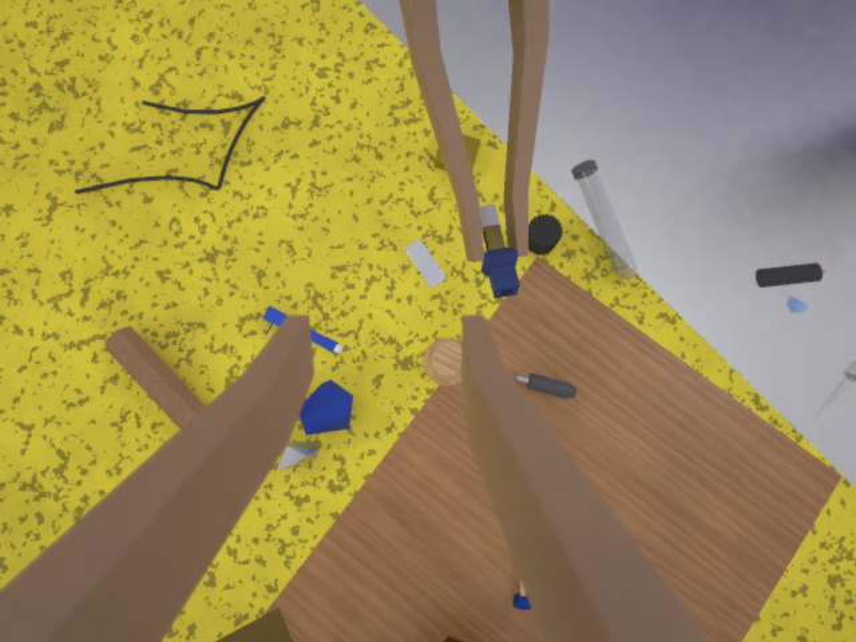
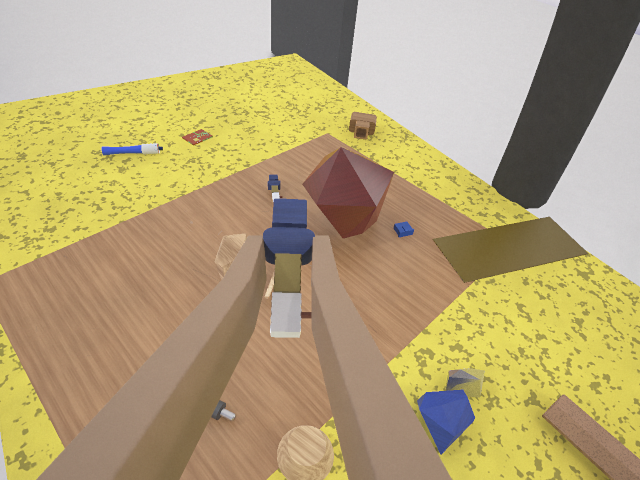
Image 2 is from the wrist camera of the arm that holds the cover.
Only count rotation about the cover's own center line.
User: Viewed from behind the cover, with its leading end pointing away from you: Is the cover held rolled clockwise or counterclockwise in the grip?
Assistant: Clockwise
